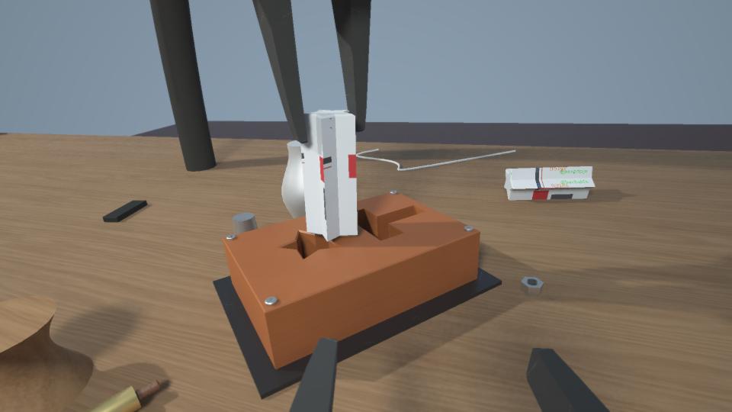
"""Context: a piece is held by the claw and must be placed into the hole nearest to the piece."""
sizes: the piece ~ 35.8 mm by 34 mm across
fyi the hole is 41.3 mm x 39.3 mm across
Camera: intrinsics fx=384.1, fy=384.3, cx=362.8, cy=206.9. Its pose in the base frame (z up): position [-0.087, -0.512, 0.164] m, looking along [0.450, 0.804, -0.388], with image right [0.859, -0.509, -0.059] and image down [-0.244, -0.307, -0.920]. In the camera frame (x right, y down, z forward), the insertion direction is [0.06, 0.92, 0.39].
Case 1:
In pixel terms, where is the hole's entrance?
(311, 241)
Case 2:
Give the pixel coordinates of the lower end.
(334, 231)
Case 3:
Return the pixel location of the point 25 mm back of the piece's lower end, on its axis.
(332, 198)
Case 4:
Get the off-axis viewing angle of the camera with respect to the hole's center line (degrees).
63°
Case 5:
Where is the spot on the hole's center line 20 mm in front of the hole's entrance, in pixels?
(307, 215)
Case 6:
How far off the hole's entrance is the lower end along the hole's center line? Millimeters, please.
2.4 mm
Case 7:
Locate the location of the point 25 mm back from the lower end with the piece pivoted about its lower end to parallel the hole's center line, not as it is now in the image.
(330, 198)
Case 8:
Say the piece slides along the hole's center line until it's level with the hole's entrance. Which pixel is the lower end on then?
(334, 234)
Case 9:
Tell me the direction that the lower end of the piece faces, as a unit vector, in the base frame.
[-0.05, 0.00, -1.00]
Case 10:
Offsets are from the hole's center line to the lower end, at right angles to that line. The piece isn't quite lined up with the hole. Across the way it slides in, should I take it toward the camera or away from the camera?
toward
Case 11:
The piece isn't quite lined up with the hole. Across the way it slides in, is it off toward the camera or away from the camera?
away
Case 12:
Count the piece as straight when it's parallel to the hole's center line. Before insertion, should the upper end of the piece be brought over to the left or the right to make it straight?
left
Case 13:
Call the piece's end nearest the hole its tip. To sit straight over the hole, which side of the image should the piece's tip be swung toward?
Right
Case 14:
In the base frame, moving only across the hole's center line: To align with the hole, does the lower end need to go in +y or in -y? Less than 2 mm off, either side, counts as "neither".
neither
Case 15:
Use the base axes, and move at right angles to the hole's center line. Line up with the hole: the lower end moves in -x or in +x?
-x
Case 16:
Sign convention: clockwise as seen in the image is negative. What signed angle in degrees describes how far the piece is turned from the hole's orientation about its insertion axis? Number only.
-4
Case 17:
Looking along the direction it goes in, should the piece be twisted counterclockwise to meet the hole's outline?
Yes.
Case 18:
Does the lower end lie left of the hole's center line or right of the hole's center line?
right
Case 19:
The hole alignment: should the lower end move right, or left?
left
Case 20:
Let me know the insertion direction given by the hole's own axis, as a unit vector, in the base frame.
[0.00, 0.00, -1.00]
